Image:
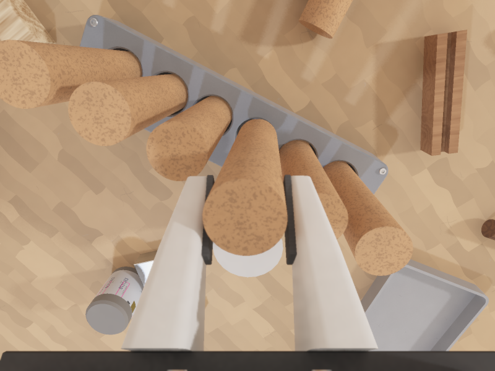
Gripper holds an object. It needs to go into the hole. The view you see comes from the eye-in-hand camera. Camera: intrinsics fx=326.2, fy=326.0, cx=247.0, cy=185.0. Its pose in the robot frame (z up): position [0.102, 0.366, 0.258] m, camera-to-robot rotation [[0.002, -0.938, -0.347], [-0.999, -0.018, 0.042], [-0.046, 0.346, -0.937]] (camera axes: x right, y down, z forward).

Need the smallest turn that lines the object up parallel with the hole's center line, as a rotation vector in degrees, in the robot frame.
[1, -1, 0]
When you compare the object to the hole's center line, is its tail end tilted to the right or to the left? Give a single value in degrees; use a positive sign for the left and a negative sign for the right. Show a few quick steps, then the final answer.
Tip at (257, 138)
50 mm back along its center line: (254, 157)
If it were straight, that would be at (255, 158)
The difference has a component of 1.4 px to the left
At about 1.92 px/mm, that's 1.4 / 1.92 = 0.7 mm
Its tail end leans asin(0.7 / 50) = 1° that way, so its tip points to the right
Answer: +1
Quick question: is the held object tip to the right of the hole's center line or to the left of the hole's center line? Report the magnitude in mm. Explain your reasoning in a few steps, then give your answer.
Tip at (257, 138), hole at (255, 138)
Gap along the axis ≈ 16.6 mm
Pushed straight in, it lands at (257, 133)
Its miss has a component of 2.7 px to the right
Scale that way ≈ 1.4 px/mm
Offset = 2.7 / 1.4 = 1.9 mm
Answer: 1.9 mm right
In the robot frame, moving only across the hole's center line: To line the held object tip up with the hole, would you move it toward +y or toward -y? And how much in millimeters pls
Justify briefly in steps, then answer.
Move to the right ≈ -1.9 mm, along [0.00, -1.00, 0.00]
Move toward the bottom of the picture ≈ 3.6 mm, along [-1.00, 0.00, 0.00]
y: -1.9 × -1.0 + 3.6 × 0.0 = 1.9 mm
Answer: 1.9 mm +y
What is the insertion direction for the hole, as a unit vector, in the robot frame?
[0.00, 0.00, -1.00]
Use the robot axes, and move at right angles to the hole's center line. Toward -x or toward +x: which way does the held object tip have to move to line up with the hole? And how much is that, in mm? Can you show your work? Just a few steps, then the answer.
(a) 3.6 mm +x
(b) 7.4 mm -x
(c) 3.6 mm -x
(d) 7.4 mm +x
Move to the right ≈ -1.9 mm, along [0.00, -1.00, 0.00]
Move toward the bottom of the picture ≈ 3.6 mm, along [-1.00, 0.00, 0.00]
x: -1.9 × 0.0 + 3.6 × -1.0 = -3.6 mm
Answer: c
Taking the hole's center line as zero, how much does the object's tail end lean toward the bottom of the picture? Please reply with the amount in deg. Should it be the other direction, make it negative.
-1
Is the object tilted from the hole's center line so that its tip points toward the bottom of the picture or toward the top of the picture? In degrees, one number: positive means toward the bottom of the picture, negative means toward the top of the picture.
+1
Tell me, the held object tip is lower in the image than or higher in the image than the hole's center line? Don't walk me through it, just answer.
Higher
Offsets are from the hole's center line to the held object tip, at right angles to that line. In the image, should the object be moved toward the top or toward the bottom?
Bottom
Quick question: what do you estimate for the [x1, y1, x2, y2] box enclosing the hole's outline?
[235, 118, 275, 158]
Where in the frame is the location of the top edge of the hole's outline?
(255, 118)
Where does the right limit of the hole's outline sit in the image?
(275, 138)
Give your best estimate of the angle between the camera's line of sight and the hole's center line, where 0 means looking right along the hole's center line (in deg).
12
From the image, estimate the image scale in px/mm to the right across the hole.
1.4
